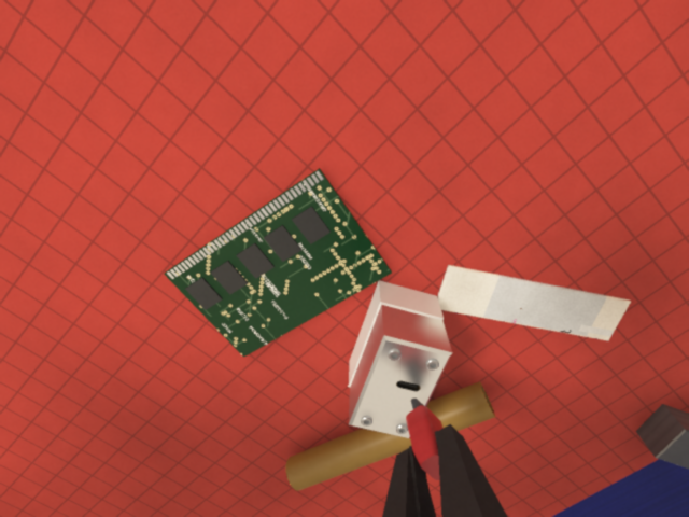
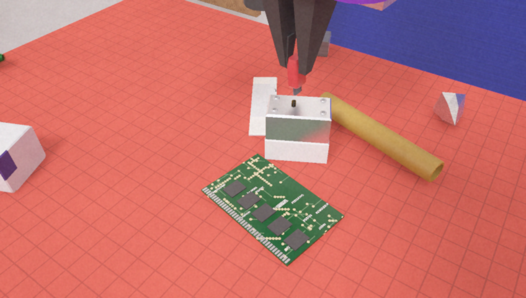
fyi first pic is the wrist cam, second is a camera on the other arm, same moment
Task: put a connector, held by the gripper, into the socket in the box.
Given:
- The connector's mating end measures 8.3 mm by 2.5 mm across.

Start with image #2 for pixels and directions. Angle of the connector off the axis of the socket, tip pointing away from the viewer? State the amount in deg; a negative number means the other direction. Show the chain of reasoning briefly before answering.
Tip at (297, 92)
20 mm back along its center line: (296, 66)
If it were straight, that would be at (299, 66)
The difference has a component of 0.6 px away from the viewer
At about 0.81 px/mm, that's 0.6 / 0.81 = 0.7 mm
Its back end leans asin(0.7 / 20) = 2° that way, so its tip points toward the viewer
So: -2
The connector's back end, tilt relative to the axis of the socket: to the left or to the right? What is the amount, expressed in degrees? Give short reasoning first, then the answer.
Tip at (297, 92)
20 mm back along its center line: (296, 66)
If it were straight, that would be at (299, 66)
The difference has a component of 2.8 px to the left
At about 1.56 px/mm, that's 2.8 / 1.56 = 1.8 mm
Its back end leans asin(1.8 / 20) = 5° that way, so its tip points to the right
So: Left, 5 degrees
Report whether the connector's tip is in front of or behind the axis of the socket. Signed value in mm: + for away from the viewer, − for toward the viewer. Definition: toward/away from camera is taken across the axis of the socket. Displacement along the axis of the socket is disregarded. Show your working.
Image #2: tip at (297, 92), socket at (293, 103)
Image #1: tip at (419, 405), socket at (408, 386)
Let g be the gap along the axis, d the offset away from image #2's camera, and s the offset to the right in image #2
s ≈ 2.2 mm
In image #2 it looks 7.1 mm out along the axis: 0.81 g + 0.58 d = 7.1
In image #1 it looks 2.8 mm across the axis (right is positive): 0.91 d - 0.42 s = 2.8
Solving: g = 5.8 mm, d = 4.1 mm
So: 4.1
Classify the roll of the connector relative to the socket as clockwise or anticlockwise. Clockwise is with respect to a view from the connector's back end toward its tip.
Clockwise
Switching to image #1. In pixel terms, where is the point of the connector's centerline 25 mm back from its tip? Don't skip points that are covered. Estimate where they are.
(435, 463)
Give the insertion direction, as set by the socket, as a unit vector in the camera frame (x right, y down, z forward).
[0.01, -0.43, 0.90]
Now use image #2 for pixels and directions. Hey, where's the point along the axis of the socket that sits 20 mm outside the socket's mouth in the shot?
(295, 78)
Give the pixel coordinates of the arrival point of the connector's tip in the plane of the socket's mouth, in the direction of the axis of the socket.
(297, 100)
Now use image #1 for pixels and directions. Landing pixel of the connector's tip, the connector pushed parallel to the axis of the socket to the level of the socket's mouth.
(417, 393)
